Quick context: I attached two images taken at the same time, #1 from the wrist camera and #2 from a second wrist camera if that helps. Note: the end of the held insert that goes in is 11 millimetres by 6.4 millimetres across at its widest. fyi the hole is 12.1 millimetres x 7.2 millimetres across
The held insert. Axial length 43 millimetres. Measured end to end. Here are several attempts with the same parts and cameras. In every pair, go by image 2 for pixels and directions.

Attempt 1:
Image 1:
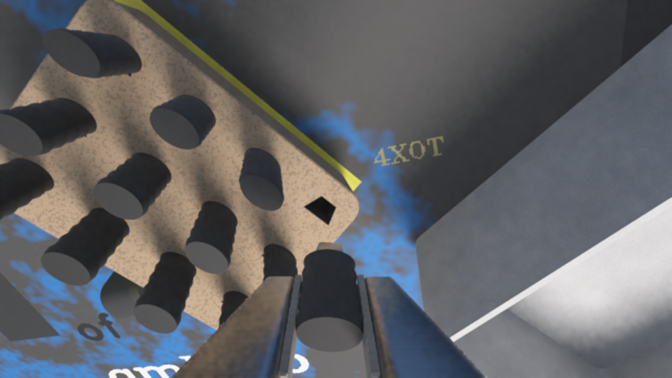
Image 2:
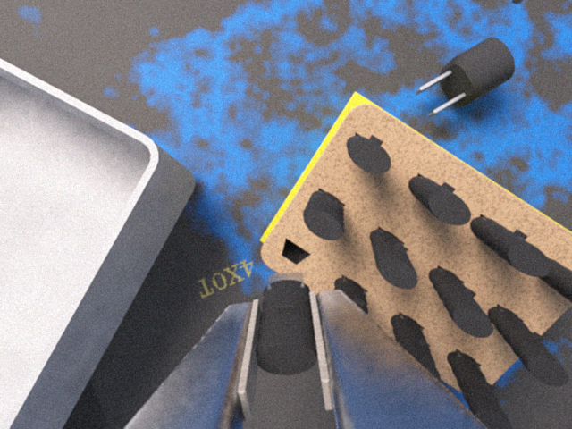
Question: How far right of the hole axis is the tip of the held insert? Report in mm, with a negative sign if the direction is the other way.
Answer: 0.9
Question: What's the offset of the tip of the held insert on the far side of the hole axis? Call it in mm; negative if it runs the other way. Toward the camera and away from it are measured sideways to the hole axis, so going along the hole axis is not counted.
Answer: -2.0
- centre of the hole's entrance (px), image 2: [293, 253]

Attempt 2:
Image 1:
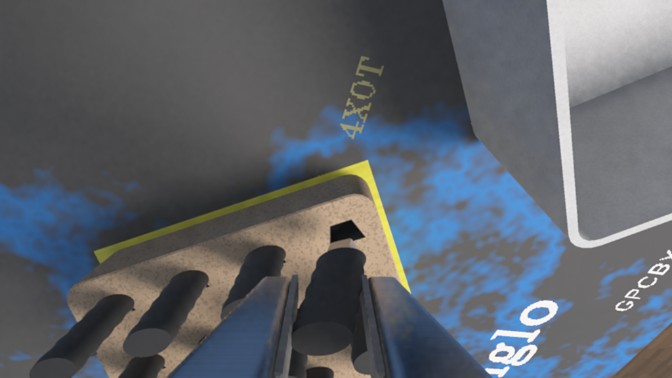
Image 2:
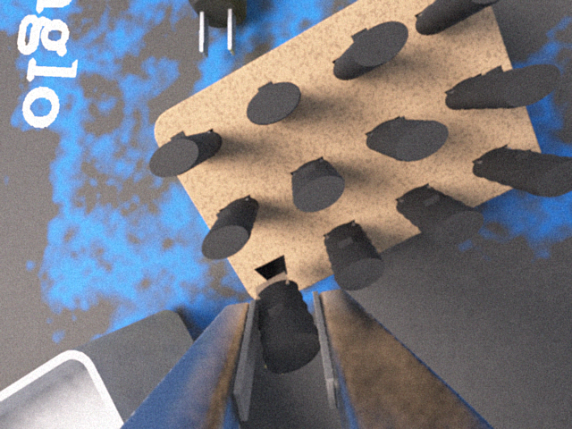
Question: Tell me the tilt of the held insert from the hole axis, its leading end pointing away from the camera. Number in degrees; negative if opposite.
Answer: 5
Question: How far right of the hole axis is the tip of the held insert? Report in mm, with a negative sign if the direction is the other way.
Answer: 0.2
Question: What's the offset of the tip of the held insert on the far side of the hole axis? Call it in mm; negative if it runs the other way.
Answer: 0.1
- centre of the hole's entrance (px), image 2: [273, 270]

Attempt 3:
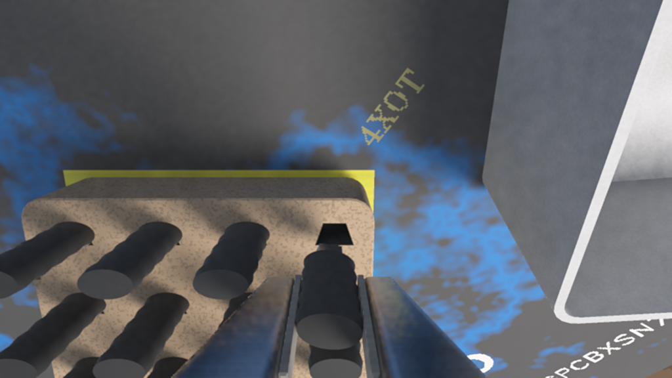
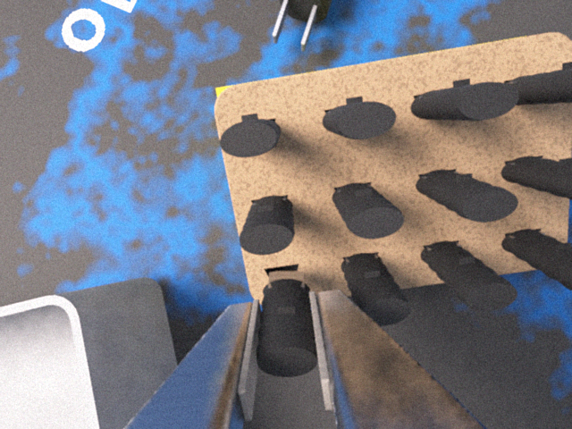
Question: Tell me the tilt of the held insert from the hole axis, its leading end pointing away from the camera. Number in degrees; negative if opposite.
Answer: -2
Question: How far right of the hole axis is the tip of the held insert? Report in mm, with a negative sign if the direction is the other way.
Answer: 1.2
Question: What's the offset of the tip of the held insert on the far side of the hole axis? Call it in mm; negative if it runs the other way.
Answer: -2.9
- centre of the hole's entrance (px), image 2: [282, 276]

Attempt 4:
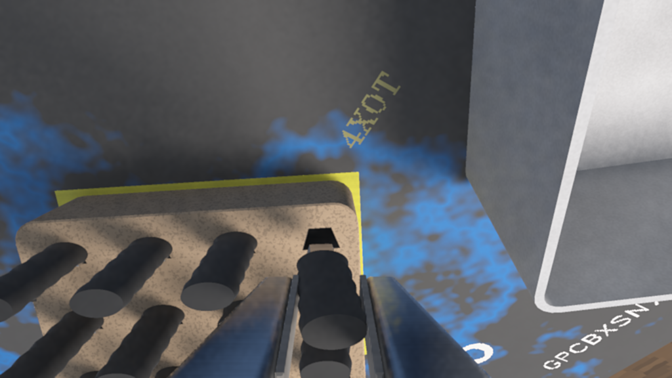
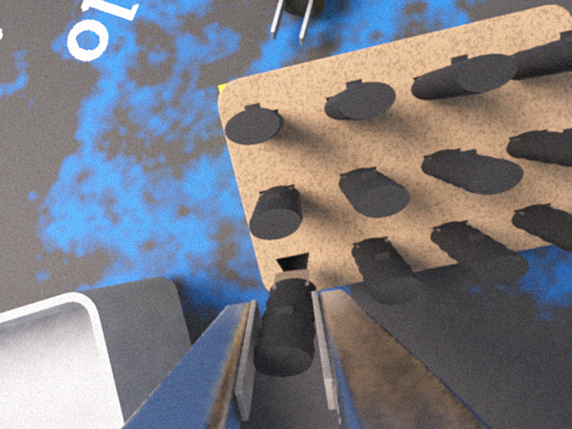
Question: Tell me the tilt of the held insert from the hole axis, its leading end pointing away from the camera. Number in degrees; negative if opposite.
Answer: -3
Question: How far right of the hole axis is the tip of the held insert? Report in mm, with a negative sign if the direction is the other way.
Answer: 0.0
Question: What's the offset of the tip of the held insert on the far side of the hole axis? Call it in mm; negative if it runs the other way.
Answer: 0.1
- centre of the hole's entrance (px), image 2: [294, 265]

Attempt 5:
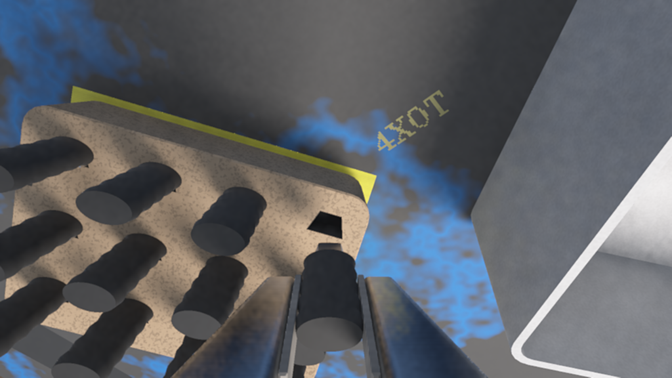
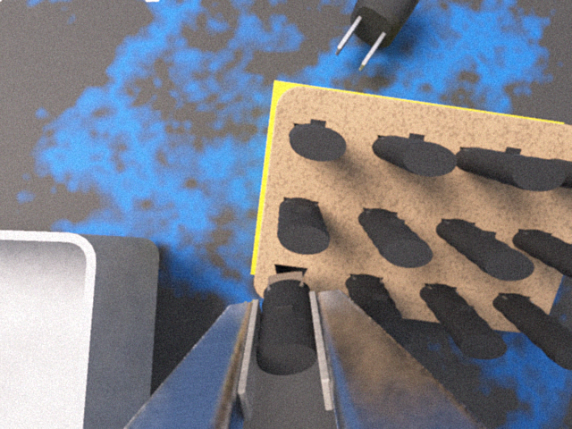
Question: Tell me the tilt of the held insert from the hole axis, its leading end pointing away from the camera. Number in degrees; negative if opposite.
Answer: 0
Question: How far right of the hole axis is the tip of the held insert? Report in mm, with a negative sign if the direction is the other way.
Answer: -1.1
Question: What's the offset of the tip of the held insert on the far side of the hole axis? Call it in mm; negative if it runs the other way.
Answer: -3.8
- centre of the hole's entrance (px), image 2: [289, 275]
